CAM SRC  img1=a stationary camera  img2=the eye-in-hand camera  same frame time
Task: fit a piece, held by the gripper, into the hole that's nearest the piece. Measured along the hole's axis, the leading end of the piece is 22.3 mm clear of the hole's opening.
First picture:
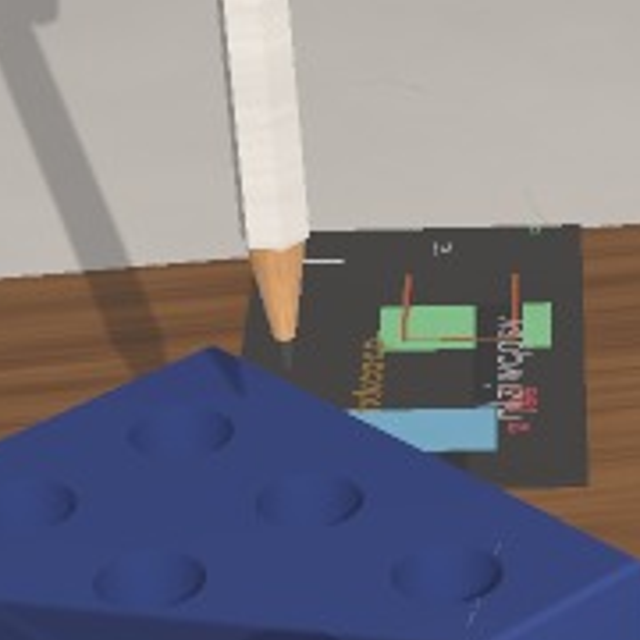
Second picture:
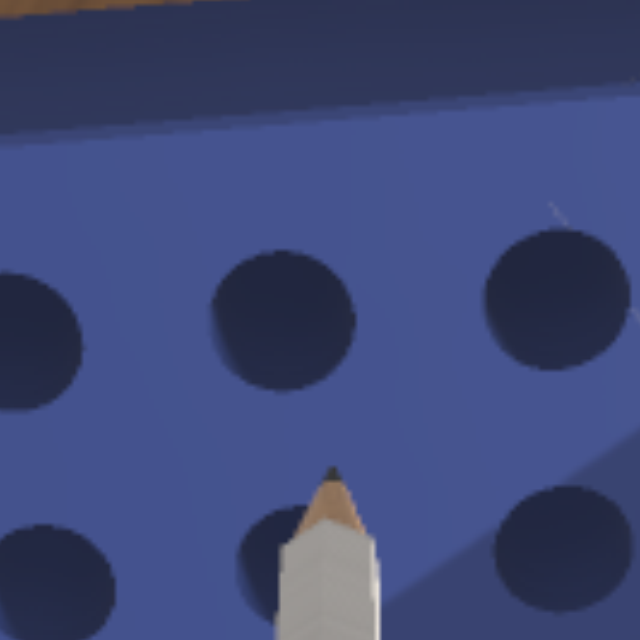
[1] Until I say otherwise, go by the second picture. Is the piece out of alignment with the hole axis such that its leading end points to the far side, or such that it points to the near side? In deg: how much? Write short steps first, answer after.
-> If it were straight, the piece would be seen about 24° from end-on
It's seen about 25° from end-on
Its back end leans 25 - 24 = 1° to the far side, so its leading end points to the near side
Answer: 1° to the near side

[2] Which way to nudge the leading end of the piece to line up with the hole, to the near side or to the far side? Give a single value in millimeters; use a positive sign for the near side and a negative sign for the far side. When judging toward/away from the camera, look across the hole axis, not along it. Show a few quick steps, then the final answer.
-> The second picture: leading end at (333, 471), hole at (281, 322)
The first picture: leading end at (287, 368), hole at (309, 501)
Let g be the gap along the axis, d the offset away from the second picture's camera, and s the offset to the right in the second picture
s ≈ 4.5 mm
In the second picture it looks 12.3 mm out along the axis: 0.36 g + 0.93 d - 0.02 s = 12.3
In the first picture it looks 15.9 mm out along the axis: 0.86 g - 0.29 d - 0.42 s = 15.9
Solving: g = 22.3 mm, d = 4.7 mm
Answer: 4.7

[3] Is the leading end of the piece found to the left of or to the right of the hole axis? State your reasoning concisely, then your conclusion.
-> Leading end at (333, 471), hole at (281, 322)
Gap along the axis ≈ 22.3 mm
Pushed straight in, it lands at (330, 372)
Its miss has a component of 48.7 px right
Scale that way ≈ 10.89 px/mm
Offset = 48.7 / 10.89 = 4.5 mm
Answer: right
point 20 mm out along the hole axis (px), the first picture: (299, 358)
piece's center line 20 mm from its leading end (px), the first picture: (273, 217)
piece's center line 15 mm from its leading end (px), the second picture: (331, 551)
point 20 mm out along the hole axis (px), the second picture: (280, 408)
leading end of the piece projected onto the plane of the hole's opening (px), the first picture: (299, 528)
